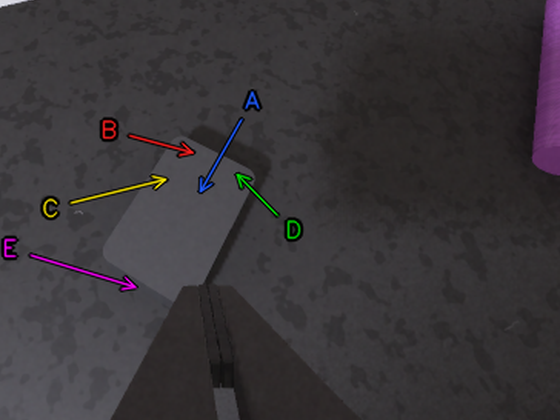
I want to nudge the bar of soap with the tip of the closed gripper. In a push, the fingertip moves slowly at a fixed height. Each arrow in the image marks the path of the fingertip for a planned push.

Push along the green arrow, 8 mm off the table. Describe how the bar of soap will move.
It slides, and turns counterclockwise by about 20° (seen from above).
